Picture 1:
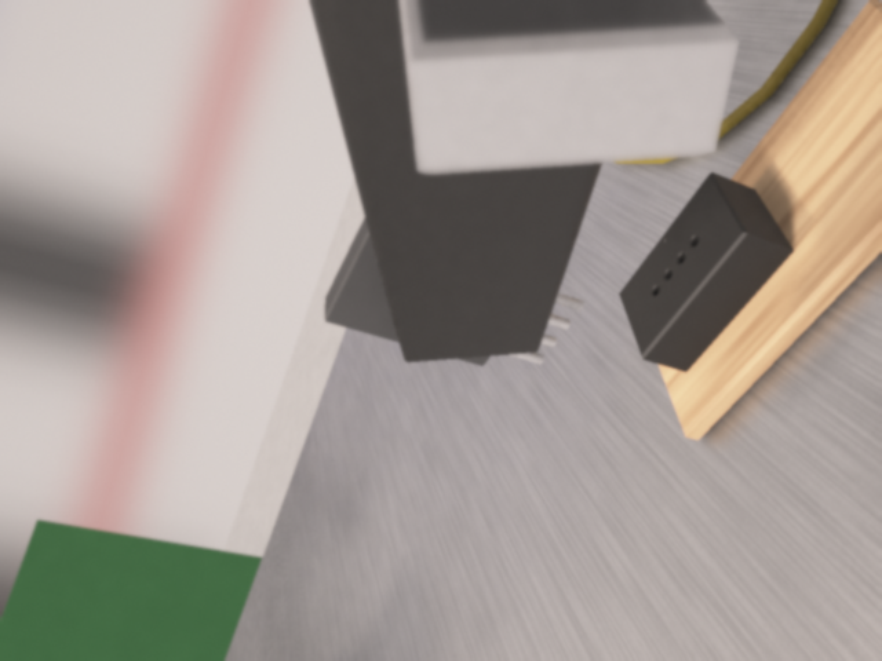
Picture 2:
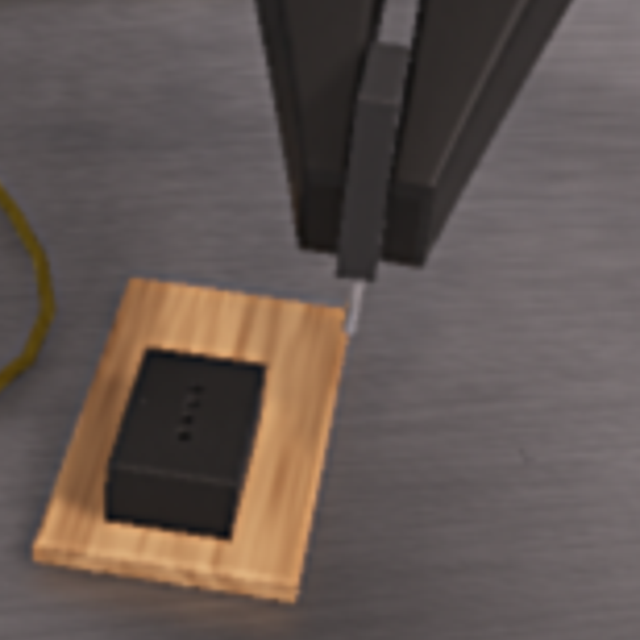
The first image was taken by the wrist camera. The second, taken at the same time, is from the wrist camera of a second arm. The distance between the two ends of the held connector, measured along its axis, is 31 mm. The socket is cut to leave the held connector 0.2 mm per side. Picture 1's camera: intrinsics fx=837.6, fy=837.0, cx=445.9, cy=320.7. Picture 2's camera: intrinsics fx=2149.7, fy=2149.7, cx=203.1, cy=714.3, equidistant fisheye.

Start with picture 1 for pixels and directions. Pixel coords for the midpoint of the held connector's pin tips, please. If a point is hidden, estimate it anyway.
[560, 333]

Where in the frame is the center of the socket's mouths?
[674, 266]

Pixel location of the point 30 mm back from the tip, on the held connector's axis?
[350, 267]

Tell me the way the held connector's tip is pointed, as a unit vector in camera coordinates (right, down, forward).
[0.90, 0.27, 0.34]

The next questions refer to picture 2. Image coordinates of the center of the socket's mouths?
[189, 410]

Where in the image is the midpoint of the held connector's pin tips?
[353, 307]

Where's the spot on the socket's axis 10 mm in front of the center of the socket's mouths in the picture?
[195, 344]

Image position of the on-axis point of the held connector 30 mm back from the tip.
[383, 76]

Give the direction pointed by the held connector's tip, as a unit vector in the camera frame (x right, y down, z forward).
[-0.07, 0.73, 0.68]

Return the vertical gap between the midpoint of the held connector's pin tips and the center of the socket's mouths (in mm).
21.8 mm

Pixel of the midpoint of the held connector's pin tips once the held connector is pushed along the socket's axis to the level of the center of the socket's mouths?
[333, 456]

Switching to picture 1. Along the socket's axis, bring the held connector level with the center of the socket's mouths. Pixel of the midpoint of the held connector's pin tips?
[692, 372]

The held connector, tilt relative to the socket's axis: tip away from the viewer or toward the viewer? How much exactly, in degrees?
0 degrees

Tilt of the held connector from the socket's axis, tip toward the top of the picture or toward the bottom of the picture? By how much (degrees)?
Down, 1 degree

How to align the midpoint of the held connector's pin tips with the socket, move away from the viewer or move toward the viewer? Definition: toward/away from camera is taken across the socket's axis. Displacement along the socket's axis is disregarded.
Away

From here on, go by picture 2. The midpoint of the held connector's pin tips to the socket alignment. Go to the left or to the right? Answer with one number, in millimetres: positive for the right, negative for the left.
-18.2

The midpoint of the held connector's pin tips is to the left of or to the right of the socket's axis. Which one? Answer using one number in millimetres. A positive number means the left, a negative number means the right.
-18.2
